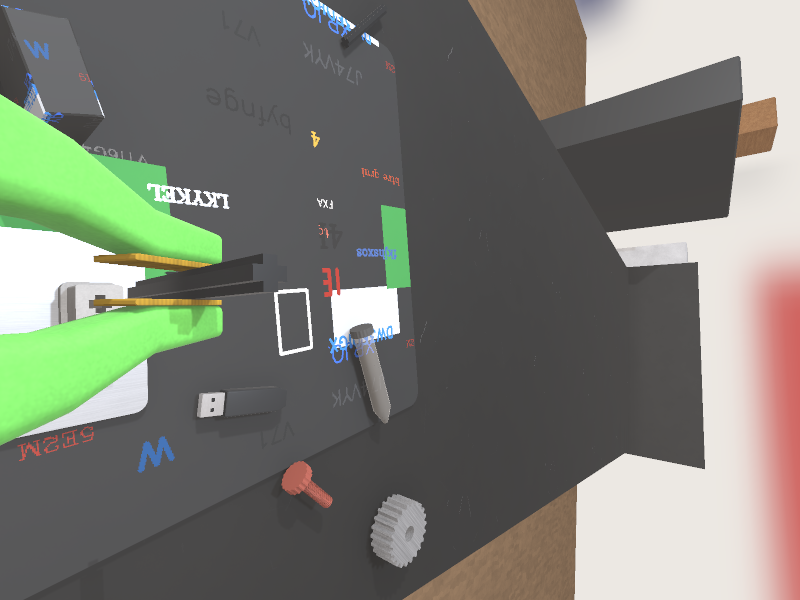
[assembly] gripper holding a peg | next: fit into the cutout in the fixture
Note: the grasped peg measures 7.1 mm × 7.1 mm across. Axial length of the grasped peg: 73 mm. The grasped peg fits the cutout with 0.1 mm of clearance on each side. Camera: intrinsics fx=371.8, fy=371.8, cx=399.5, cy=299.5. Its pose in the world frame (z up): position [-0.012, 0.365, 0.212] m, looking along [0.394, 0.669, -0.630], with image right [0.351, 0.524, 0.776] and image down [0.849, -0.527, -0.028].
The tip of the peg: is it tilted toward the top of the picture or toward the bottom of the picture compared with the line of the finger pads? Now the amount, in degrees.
Down, 1°

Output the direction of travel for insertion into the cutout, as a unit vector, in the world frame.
[0.00, 0.00, -1.00]

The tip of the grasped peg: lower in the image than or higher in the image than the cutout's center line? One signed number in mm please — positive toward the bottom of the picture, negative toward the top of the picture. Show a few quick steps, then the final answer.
Tip at [141, 293], cutout at [100, 303]
Gap along the axis ≈ 52.8 mm
Pushed straight in, it lands at [96, 298]
Its miss has a component of 5.2 px toward the top of the picture
Scale that way ≈ 2.49 px/mm
Offset = 5.2 / 2.49 = 2.1 mm
So: -2.1

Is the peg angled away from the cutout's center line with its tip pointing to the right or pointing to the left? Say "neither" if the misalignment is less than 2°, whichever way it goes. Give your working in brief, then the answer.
Tip at [141, 293]
50 mm back along its center line: [215, 281]
If it were straight, that would be at [215, 284]
The difference has a component of 0.4 px to the left
At about 4.5 px/mm, that's 0.4 / 4.5 = 0.1 mm
Its back end leans asin(0.1 / 50) = 0° that way
So: neither

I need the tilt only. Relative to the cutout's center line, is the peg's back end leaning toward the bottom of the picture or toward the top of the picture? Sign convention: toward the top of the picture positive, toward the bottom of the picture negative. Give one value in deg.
+1

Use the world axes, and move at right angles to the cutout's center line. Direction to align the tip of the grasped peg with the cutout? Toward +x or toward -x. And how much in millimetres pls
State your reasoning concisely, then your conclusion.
Move to the right ≈ 1.2 mm, along [0.56, 0.83, 0.00]
Move toward the bottom of the picture ≈ 2.1 mm, along [0.83, -0.56, 0.00]
x: 1.2 × 0.56 + 2.1 × 0.83 = 2.4 mm
So: +x, 2.4 mm

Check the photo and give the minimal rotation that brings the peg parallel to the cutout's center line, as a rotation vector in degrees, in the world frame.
[0, 1, 0]

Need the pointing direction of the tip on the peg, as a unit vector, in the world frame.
[0.01, -0.01, -1.00]

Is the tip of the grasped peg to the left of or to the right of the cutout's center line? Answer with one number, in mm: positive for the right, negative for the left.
-1.2

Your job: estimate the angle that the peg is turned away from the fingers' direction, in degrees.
63°

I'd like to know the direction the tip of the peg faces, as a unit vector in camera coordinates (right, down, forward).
[-0.77, 0.04, 0.63]

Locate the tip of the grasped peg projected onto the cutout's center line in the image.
[145, 300]
